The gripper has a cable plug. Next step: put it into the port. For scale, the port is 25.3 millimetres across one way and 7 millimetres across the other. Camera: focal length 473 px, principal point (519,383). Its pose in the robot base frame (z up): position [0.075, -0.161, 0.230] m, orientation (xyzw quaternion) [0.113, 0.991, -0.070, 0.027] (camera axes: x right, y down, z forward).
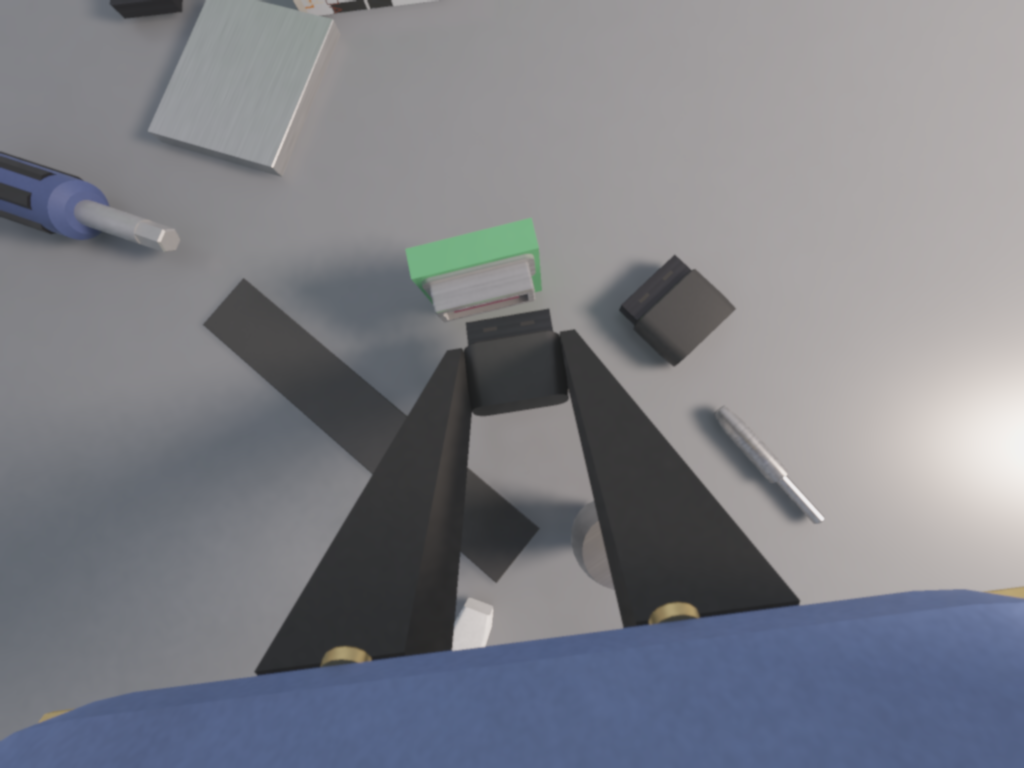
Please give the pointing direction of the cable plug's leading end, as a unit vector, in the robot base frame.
[-0.07, -0.98, -0.18]

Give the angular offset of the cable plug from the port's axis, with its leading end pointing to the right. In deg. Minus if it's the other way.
4.7

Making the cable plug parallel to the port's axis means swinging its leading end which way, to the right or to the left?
Left

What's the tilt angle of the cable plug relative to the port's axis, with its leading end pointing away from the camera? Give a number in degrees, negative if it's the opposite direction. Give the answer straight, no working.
10.2

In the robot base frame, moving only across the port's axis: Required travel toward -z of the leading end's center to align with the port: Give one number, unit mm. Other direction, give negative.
-1.3

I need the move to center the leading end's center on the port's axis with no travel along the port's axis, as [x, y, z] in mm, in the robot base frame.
[5.4, 0.0, 1.3]

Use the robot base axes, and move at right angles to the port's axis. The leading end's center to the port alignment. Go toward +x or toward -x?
+x

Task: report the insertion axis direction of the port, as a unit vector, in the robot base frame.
[0.00, -1.00, 0.00]
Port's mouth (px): (486,307)
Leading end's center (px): (508,319)
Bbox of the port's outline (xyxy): [443, 293, 529, 320]
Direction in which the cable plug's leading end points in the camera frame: [-0.13, -0.94, 0.32]
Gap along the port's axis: 5.0 mm
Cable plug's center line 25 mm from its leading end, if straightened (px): (527,401)
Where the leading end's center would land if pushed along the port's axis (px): (504,304)
